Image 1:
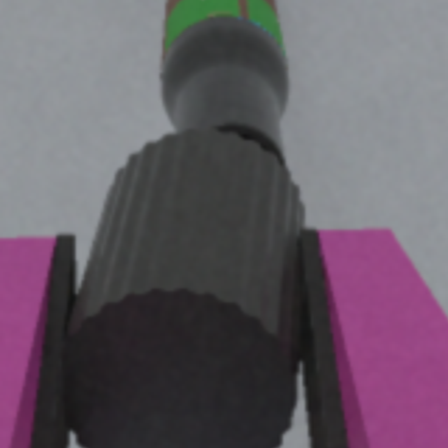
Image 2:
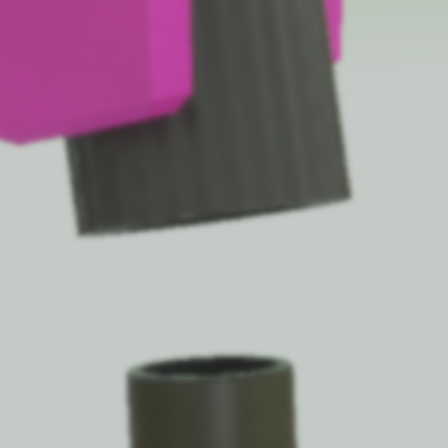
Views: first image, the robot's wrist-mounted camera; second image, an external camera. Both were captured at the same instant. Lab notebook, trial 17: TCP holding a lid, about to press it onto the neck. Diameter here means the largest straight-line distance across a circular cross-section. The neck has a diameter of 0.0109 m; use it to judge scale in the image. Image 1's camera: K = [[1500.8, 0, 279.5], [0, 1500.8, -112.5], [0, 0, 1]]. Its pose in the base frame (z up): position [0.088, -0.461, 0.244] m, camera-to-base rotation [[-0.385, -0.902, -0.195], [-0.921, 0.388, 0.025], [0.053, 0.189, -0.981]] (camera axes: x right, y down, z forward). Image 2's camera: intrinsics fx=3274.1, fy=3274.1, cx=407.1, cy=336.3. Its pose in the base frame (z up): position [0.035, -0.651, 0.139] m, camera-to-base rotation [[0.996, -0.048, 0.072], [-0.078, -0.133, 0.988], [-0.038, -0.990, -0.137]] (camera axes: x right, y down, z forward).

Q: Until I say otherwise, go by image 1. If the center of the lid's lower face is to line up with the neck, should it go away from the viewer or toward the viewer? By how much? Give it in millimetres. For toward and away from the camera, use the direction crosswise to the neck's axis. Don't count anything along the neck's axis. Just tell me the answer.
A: 0.0 mm
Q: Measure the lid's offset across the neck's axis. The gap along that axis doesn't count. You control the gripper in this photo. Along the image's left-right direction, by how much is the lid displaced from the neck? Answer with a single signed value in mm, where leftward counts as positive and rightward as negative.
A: +2.4 mm
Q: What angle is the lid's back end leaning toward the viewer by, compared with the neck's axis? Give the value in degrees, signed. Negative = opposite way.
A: -8
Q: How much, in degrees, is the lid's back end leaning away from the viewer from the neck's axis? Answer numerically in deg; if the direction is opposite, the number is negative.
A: 8
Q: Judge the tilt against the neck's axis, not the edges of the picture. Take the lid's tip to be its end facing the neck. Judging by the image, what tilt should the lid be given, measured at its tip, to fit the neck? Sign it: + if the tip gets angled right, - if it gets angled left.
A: -6°
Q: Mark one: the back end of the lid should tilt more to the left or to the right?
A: right
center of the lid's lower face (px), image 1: (205, 218)
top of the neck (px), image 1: (230, 177)
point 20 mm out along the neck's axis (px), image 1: (235, 269)
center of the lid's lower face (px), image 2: (215, 218)
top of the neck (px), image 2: (209, 366)
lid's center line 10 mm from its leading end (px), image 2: (193, 64)
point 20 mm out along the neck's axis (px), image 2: (195, 53)
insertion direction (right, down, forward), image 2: [0.04, 0.99, 0.14]
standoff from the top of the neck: 9.2 mm
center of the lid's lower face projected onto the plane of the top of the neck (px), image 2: (221, 360)
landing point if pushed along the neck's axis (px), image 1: (204, 178)
